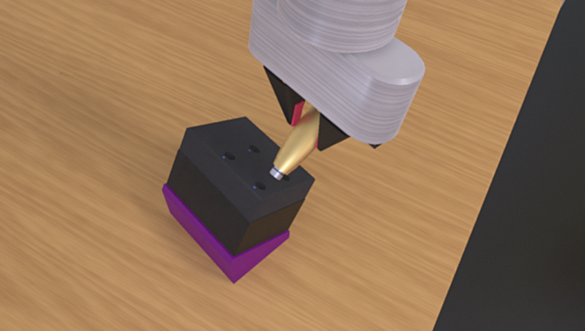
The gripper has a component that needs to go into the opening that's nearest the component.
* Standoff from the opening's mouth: 14.4 mm
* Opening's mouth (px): [260, 185]
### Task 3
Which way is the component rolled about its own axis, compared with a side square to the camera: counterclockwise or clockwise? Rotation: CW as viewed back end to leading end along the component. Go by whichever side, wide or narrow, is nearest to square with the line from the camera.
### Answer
Clockwise
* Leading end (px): [274, 176]
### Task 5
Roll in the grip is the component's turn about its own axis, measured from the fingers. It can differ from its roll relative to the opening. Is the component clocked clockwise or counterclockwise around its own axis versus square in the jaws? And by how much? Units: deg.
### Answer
Can't tell exactly from this view: somewhere between 10° clockwise and 21° counterclockwise. I'd look again from closer, or from another side.
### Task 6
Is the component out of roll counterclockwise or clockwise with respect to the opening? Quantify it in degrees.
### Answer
Hard to tell from this view: probably between 26° clockwise and 5° counterclockwise. A closer look or another angle would help.
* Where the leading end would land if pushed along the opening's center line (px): [267, 189]
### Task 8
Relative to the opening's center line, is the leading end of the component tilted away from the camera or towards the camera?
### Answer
Towards
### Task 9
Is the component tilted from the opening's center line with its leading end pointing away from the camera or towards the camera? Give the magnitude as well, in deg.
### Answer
Towards, 27°
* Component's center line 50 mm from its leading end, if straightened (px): [300, 124]
